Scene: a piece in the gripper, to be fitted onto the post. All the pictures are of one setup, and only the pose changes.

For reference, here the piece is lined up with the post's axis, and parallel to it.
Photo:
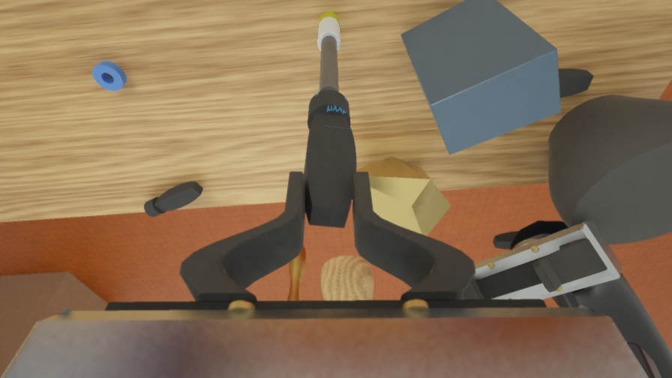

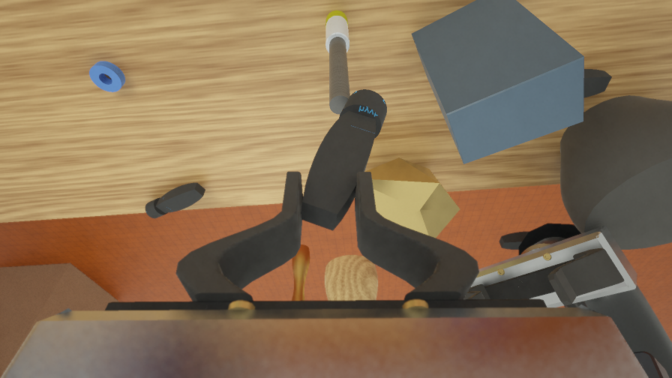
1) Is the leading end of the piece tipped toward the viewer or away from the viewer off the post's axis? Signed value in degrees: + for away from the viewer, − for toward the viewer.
2
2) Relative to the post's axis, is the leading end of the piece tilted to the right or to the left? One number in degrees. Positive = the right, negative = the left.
18
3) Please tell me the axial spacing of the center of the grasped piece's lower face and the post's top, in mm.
2.9

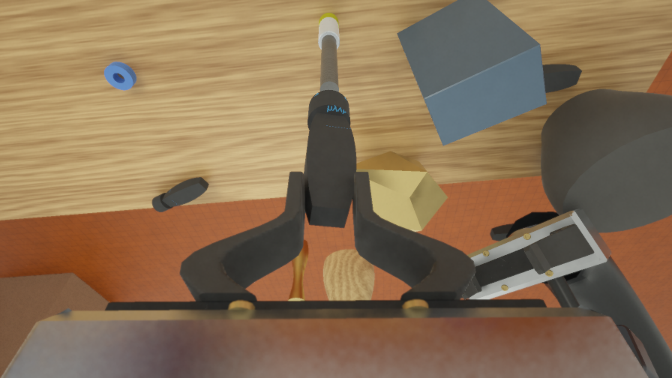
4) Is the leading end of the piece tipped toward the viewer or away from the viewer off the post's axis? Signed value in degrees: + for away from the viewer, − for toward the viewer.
0
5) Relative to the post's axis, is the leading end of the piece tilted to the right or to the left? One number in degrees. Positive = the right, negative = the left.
0
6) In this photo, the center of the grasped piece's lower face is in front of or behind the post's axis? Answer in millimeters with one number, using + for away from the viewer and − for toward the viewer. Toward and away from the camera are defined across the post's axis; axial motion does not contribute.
-3.9
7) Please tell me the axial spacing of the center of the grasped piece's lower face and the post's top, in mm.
23.9

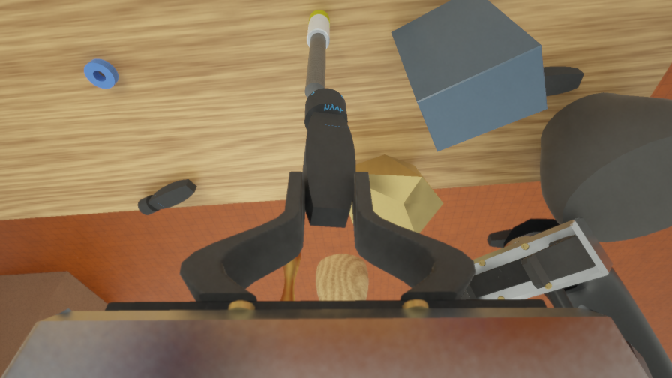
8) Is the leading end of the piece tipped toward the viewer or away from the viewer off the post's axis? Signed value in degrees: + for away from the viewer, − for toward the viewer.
-1
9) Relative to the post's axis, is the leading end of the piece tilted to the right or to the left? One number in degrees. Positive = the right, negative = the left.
-2
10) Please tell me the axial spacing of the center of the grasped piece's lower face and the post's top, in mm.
13.0

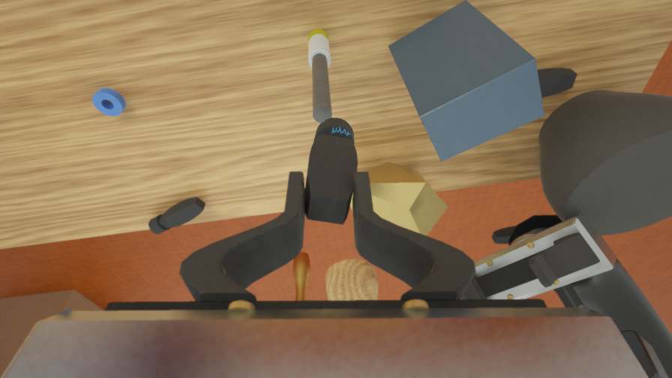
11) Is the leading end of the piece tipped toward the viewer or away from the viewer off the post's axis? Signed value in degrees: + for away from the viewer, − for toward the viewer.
15
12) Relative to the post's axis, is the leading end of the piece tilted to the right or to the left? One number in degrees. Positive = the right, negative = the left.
4
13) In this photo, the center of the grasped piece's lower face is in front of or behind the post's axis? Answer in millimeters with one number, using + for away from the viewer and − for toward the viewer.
3.4
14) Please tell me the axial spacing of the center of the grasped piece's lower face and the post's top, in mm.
14.1

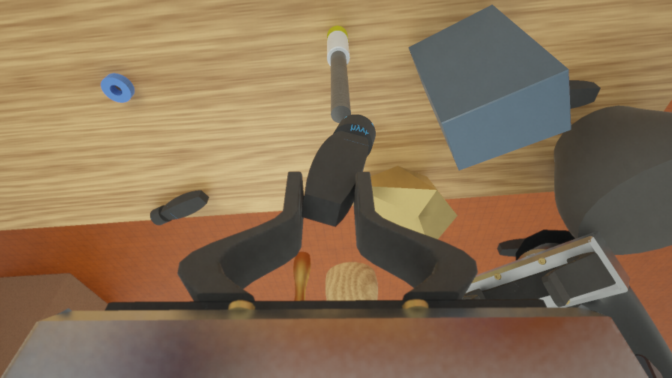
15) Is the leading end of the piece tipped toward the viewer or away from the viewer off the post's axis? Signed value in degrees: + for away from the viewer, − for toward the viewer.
14
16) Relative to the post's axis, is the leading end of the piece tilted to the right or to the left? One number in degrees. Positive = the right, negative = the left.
12
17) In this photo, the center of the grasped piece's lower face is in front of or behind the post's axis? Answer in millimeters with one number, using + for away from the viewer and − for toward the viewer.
5.2
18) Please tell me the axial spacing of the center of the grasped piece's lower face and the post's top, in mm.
8.4

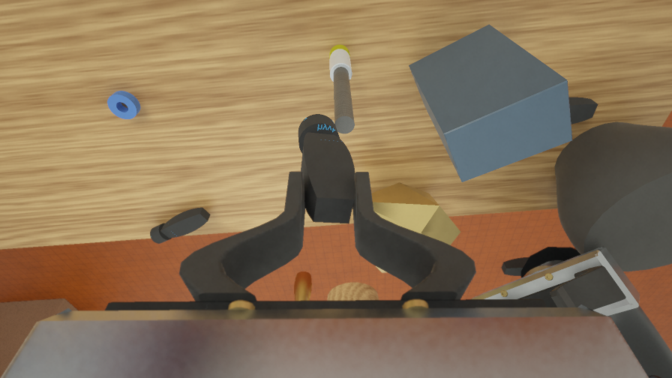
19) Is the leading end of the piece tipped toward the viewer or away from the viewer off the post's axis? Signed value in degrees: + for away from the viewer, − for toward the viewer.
9
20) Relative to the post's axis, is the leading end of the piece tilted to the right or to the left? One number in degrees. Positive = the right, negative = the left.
-6
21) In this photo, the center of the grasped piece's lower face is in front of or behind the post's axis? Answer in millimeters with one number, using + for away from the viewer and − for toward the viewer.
0.8
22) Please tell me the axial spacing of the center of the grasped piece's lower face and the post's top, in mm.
5.4

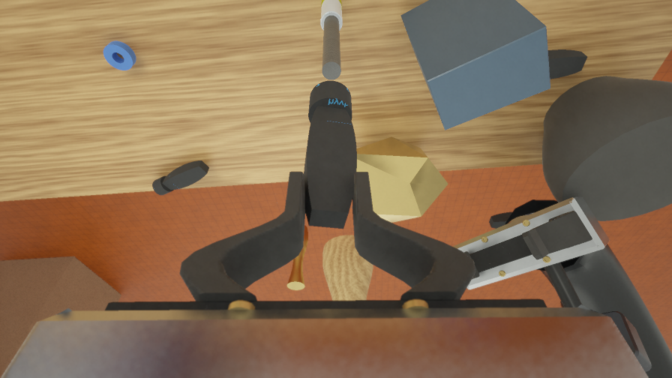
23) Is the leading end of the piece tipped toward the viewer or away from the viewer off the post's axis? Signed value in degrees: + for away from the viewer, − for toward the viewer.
-3
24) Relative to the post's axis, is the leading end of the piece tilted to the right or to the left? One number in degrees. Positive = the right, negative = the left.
1
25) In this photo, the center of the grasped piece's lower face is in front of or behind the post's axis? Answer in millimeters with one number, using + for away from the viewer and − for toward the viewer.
-1.8
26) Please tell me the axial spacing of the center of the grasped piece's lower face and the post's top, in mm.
29.0
